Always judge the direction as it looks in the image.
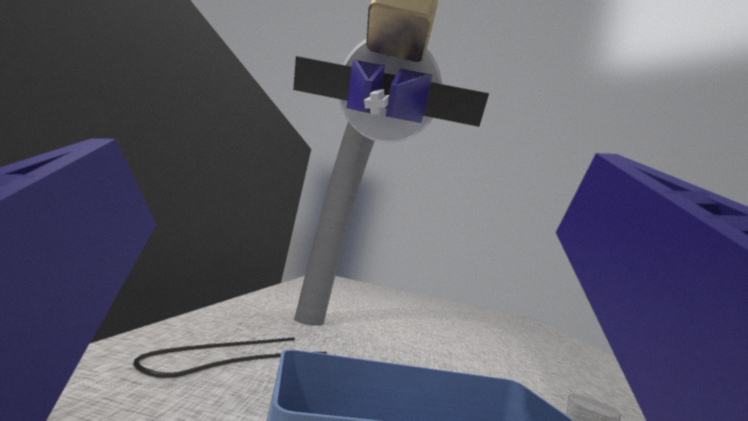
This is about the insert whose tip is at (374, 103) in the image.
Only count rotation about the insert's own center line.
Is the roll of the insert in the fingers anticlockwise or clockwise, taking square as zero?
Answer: anticlockwise
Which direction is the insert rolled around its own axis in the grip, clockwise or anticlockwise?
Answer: anticlockwise
